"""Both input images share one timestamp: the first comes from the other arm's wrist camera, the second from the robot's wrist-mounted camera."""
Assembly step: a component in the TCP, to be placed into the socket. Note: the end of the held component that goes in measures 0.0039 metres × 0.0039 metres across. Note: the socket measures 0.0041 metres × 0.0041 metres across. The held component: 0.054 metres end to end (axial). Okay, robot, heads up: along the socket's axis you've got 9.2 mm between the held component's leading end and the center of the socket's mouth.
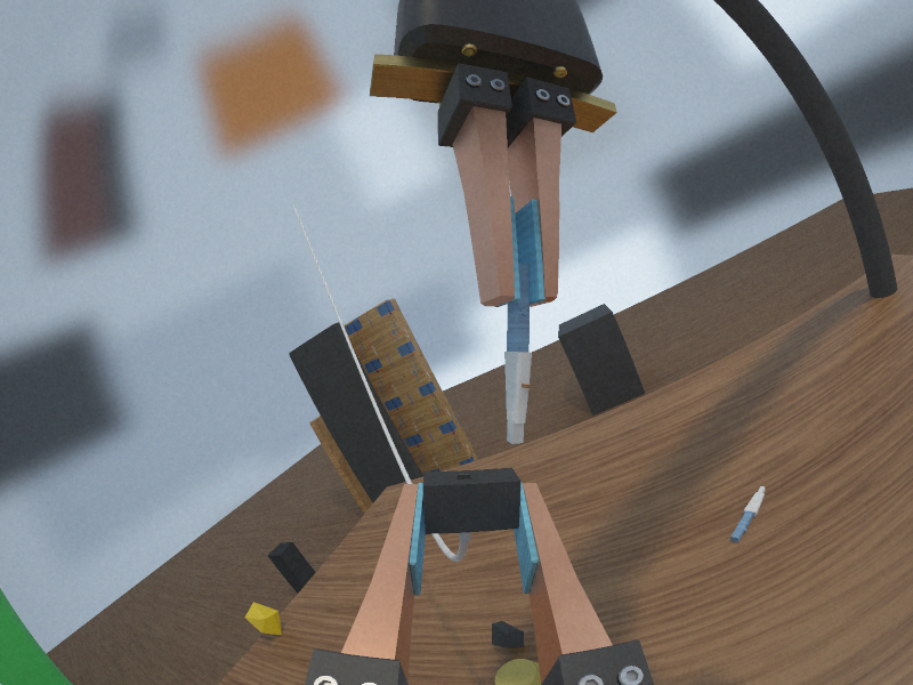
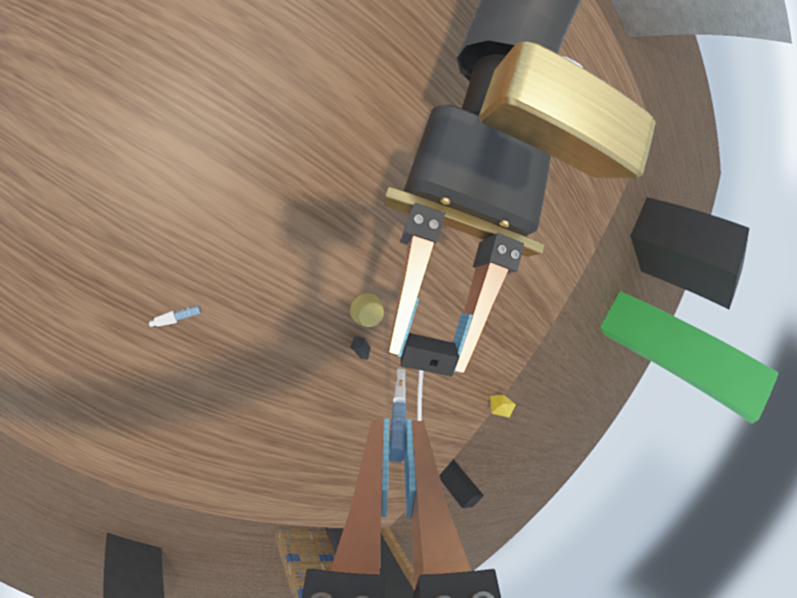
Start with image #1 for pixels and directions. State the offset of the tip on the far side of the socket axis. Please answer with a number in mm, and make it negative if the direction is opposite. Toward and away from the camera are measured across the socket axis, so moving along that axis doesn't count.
+6
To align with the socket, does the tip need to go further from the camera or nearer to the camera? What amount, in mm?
6 mm nearer
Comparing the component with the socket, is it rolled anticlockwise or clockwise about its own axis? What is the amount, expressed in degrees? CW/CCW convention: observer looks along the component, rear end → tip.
Can't tell exactly from this view: somewhere between 13° clockwise and 22° anticlockwise. A closer look or another angle would help.
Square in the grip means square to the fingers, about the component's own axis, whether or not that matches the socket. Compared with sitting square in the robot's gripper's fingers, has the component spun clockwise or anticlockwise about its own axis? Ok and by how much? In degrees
Hard to tell from this view: probably between 11° clockwise and 24° anticlockwise. A closer look or another angle would help.
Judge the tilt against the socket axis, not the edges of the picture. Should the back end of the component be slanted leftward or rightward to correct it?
It should be slanted leftward.
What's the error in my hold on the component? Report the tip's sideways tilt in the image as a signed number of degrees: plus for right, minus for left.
-2°
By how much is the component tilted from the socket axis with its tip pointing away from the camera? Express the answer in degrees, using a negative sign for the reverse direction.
0
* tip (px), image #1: [514, 442]
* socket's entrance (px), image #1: [463, 476]
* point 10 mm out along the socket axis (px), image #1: [463, 445]
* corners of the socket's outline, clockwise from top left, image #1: [456, 474], [469, 474], [471, 478], [457, 479]
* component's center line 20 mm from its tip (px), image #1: [517, 378]
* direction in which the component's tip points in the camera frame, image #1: [-0.02, 1.00, -0.02]
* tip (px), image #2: [401, 372]
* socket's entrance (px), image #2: [433, 363]
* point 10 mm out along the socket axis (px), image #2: [435, 373]
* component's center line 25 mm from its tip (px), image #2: [399, 404]
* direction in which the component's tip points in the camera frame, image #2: [0.04, -0.34, 0.94]
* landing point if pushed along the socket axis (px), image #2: [401, 362]
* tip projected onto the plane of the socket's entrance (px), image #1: [514, 469]
